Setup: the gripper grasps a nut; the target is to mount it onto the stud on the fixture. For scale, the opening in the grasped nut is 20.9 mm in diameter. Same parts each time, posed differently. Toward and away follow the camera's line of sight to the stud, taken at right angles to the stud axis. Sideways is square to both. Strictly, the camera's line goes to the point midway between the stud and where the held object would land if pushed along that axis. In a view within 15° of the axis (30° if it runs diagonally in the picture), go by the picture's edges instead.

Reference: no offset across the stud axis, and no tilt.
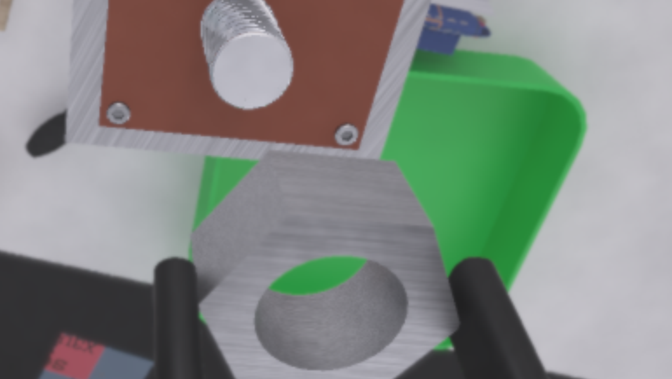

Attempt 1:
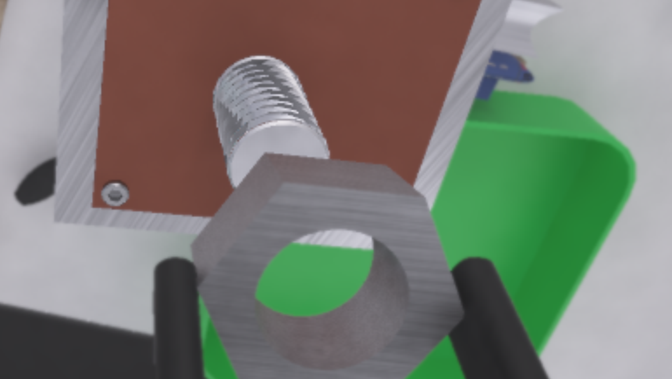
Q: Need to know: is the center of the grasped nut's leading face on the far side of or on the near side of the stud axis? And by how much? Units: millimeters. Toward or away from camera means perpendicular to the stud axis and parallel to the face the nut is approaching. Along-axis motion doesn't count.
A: 0 mm
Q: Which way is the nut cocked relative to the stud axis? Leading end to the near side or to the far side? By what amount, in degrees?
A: Far side, 15°
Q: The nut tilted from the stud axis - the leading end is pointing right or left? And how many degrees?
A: Left, 5°
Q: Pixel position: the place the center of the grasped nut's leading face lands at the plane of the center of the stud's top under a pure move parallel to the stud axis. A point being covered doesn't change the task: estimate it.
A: (278, 167)

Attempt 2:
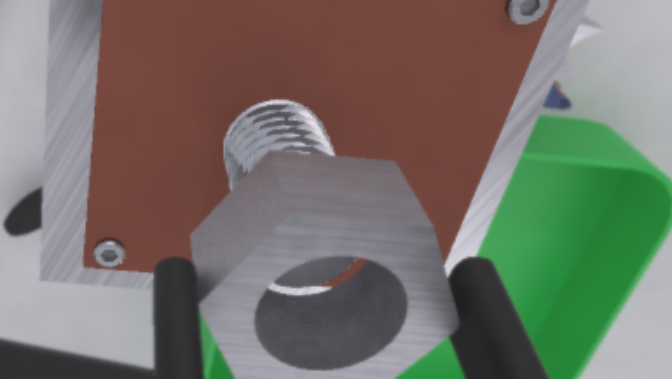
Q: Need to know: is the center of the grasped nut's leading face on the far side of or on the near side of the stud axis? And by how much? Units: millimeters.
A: 0 mm
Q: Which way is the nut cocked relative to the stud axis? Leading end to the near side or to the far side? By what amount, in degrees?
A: 0°
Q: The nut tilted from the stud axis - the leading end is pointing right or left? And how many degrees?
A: 0°
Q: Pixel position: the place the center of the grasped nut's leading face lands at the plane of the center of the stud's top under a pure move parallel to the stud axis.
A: (306, 242)

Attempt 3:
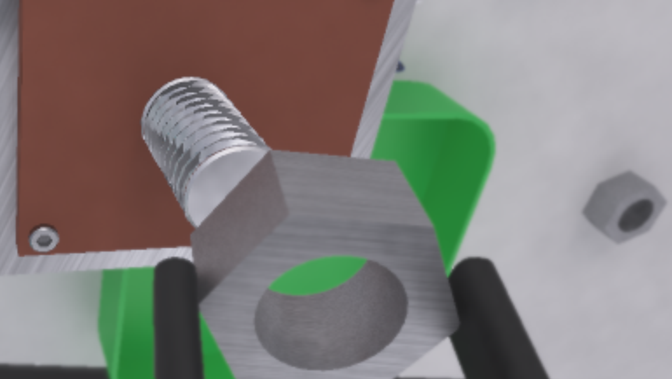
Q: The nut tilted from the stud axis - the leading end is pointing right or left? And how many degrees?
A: Right, 12°
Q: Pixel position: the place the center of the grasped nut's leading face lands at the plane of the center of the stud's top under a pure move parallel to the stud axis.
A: (260, 181)

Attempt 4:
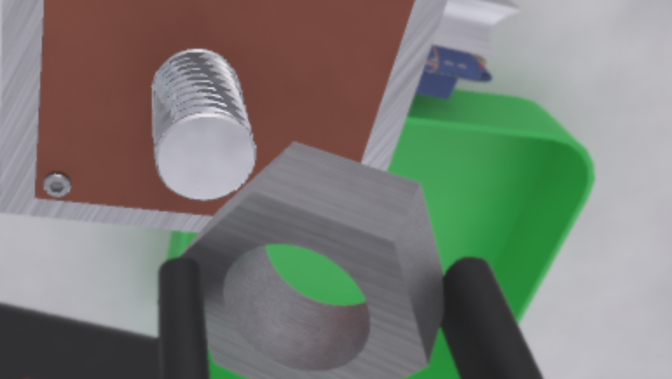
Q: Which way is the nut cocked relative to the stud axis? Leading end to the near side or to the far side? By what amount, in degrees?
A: Far side, 11°
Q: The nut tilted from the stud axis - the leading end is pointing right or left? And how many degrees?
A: Right, 26°
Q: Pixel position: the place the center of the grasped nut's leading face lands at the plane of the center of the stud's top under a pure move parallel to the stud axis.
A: (294, 154)

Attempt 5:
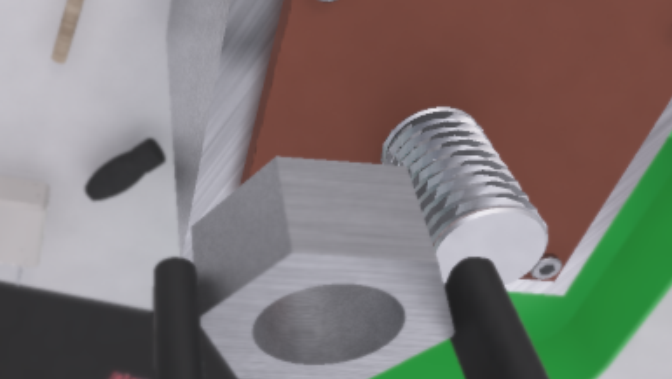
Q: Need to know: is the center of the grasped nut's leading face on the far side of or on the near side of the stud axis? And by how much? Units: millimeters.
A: Near side, 24 mm
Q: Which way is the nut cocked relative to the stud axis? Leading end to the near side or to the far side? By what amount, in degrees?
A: Near side, 9°
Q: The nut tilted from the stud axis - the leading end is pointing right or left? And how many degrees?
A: Right, 5°
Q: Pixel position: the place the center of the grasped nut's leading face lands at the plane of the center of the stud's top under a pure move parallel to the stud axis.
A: (302, 209)

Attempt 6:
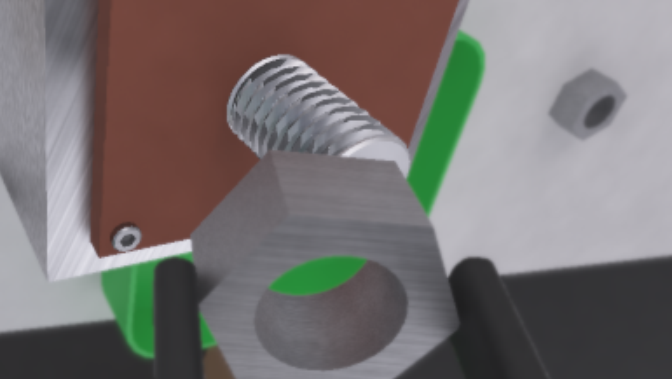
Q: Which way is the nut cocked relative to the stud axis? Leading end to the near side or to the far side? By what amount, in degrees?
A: Far side, 19°
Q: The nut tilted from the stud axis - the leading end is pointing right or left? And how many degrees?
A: Right, 13°
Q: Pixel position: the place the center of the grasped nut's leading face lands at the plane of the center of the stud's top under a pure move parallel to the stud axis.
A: (279, 212)

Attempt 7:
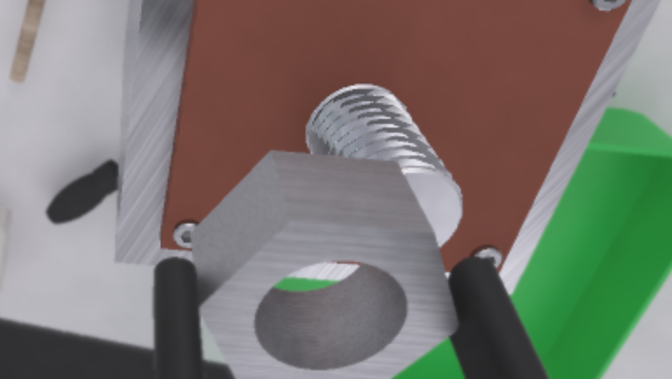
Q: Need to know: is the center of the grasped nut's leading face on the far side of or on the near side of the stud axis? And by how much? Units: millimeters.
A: Near side, 8 mm
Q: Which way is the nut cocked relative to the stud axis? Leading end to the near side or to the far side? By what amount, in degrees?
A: Near side, 2°
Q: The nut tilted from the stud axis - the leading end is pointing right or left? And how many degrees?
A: Right, 1°
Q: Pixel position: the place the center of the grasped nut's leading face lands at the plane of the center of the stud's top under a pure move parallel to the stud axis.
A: (300, 219)
